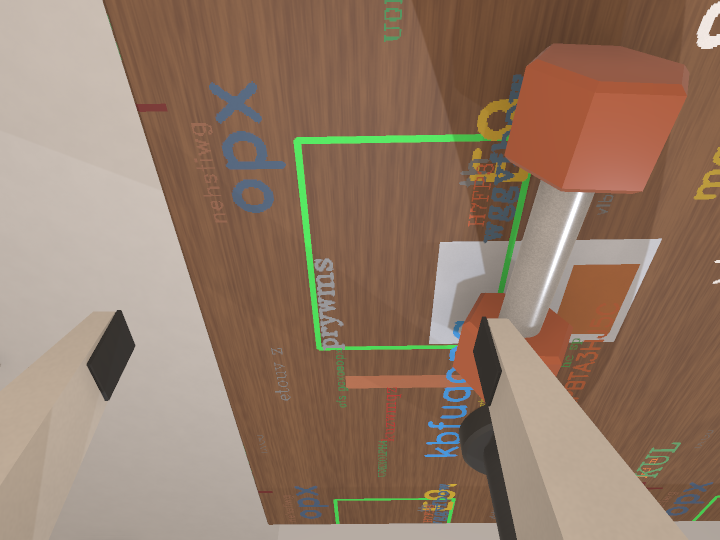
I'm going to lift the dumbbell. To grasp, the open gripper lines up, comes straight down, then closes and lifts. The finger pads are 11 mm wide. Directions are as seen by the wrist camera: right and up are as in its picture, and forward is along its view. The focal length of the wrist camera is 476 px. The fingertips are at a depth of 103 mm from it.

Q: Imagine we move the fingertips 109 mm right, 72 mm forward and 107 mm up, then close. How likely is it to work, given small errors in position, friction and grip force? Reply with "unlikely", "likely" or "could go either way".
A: unlikely

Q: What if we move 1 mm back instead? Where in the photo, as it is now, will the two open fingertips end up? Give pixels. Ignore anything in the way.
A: [127, 328] and [477, 334]
